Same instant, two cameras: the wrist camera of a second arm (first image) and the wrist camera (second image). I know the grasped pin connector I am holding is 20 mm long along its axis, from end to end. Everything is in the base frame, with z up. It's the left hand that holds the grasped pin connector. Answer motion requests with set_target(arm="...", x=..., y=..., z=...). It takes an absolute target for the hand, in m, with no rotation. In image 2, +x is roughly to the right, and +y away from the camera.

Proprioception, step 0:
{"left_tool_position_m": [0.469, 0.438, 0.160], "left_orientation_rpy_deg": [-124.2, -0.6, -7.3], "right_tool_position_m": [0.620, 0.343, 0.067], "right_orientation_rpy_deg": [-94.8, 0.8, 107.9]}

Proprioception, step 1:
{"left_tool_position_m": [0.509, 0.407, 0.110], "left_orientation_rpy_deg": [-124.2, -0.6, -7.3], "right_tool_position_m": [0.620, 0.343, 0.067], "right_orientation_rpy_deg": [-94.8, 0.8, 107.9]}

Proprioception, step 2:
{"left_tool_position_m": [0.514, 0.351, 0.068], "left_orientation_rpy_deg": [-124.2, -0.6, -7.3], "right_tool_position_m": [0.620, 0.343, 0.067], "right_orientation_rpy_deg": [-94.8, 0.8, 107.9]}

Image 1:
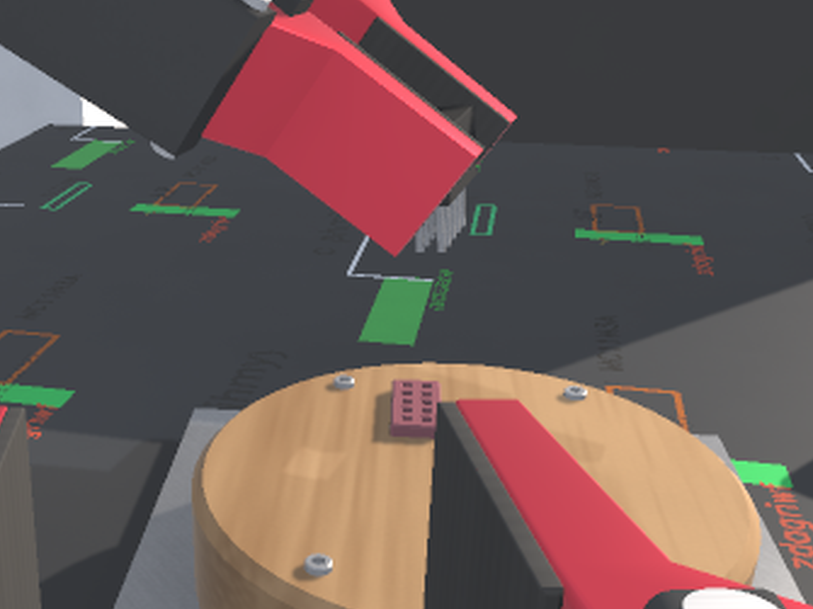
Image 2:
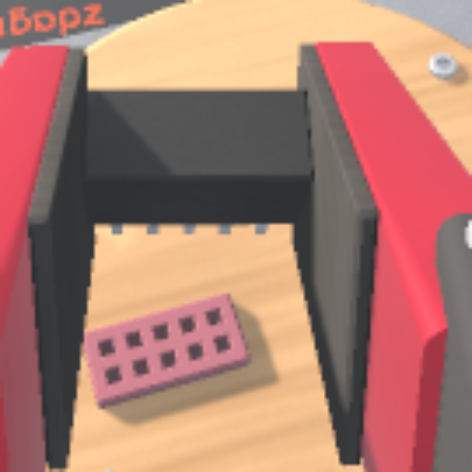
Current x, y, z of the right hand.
[0.620, 0.343, 0.067]

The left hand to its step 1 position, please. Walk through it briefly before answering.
Now at [0.514, 0.351, 0.068]
Move by [-0.005, 0.056, 0.042]
x: 0.514 - 0.005 = 0.509
y: 0.351 + 0.056 = 0.407
z: 0.068 + 0.042 = 0.110
Final answer: set_target(arm="left", x=0.509, y=0.407, z=0.110)

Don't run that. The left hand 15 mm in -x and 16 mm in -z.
set_target(arm="left", x=0.499, y=0.351, z=0.052)

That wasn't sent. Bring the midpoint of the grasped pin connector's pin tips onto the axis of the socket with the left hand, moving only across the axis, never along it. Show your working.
Now at [0.514, 0.351, 0.068]
Move by [-0.003, -0.003, 0.000]
x: 0.514 - 0.003 = 0.511
y: 0.351 - 0.003 = 0.348
z: 0.068 + 0.000 = 0.068
Final answer: set_target(arm="left", x=0.511, y=0.348, z=0.068)
